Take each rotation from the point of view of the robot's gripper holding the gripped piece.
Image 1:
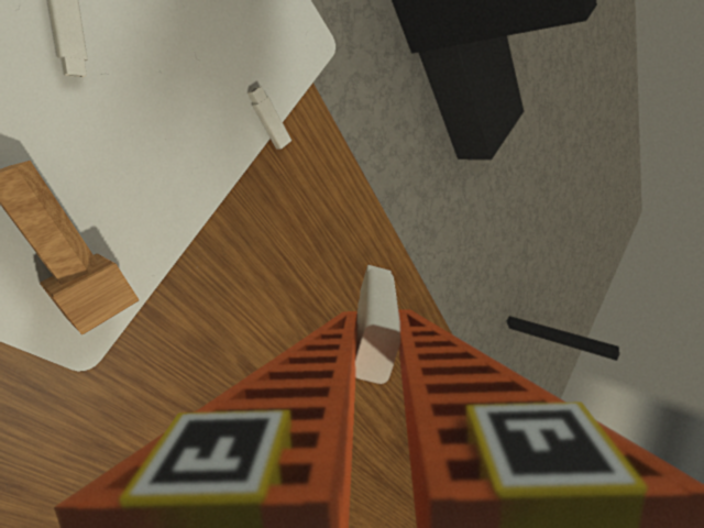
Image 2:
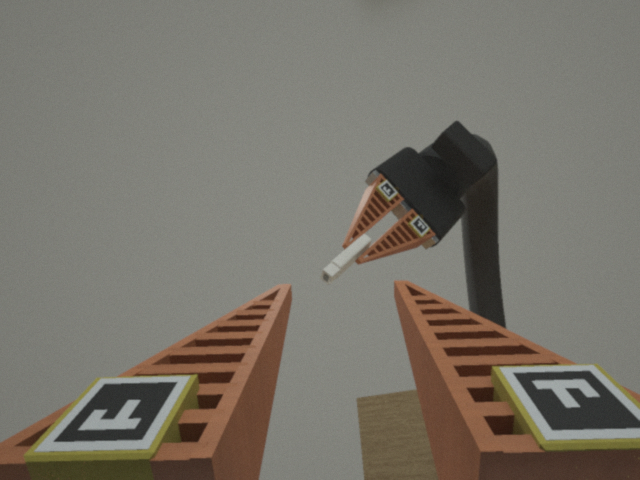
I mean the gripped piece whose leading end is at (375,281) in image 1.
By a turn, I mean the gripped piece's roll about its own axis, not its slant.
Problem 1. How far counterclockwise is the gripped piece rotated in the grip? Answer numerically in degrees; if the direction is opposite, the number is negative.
-18

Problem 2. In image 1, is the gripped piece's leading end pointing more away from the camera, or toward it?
Away

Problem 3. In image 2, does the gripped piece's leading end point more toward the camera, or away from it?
Toward

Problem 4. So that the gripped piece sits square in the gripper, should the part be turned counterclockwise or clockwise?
Counterclockwise
